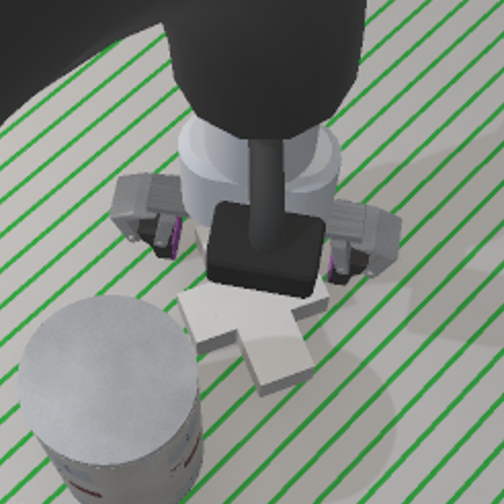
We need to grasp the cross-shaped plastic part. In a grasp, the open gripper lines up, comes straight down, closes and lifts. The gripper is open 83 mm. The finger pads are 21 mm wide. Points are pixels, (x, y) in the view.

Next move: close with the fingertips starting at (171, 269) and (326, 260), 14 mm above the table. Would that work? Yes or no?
Yes
